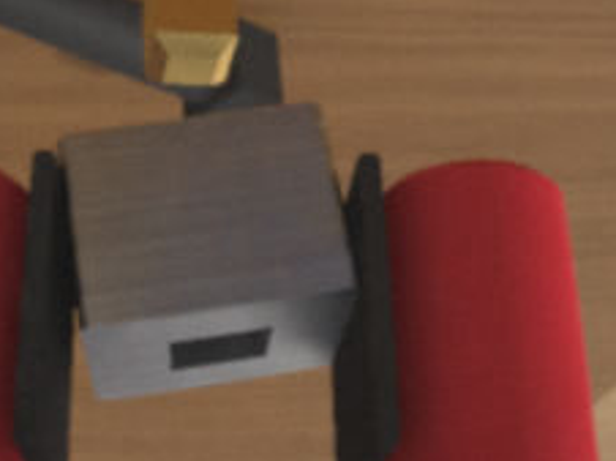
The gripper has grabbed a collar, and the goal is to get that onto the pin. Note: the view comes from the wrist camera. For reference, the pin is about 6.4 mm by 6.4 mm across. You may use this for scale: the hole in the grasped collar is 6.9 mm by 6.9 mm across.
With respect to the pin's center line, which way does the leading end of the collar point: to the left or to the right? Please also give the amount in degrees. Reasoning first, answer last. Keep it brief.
Leading end at (187,173)
10 mm back along its center line: (210,301)
If it were straight, that would be at (193,300)
The difference has a component of 17.3 px to the right
At about 14.45 px/mm, that's 17.3 / 14.45 = 1.2 mm
Its back end leans asin(1.2 / 10) = 7° that way, so its leading end points to the left
So: 7 degrees left
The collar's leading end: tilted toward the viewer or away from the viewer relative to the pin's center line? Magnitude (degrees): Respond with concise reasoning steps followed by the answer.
Leading end at (187,173)
10 mm back along its center line: (210,301)
If it were straight, that would be at (193,300)
The difference has a component of 3.4 px away from the viewer
At about 5.45 px/mm, that's 3.4 / 5.45 = 0.6 mm
Its back end leans asin(0.6 / 10) = 3° that way, so its leading end points toward the viewer
So: 3 degrees toward
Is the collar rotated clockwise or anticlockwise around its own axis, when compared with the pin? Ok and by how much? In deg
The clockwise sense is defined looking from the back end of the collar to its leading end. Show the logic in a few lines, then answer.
Across its leading end, its midline runs from (65,190) to (308,155)
Matched to the pin, that would run from (65,183) to (305,163)
So it's rolled about 8° anticlockwise
So: 8 degrees anticlockwise
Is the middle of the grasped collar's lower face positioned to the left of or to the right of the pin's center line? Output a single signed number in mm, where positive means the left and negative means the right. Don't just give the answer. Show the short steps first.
Leading end at (187,173), pin at (190,70)
Gap along the axis ≈ 9.0 mm
Pushed straight on, it lands at (183,70)
Its miss has a component of 7.5 px to the left
Scale that way ≈ 12.99 px/mm
Offset = 7.5 / 12.99 = 0.6 mm
So: +0.6
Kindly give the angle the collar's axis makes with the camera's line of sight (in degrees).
65
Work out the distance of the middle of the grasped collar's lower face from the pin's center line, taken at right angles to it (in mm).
0.6
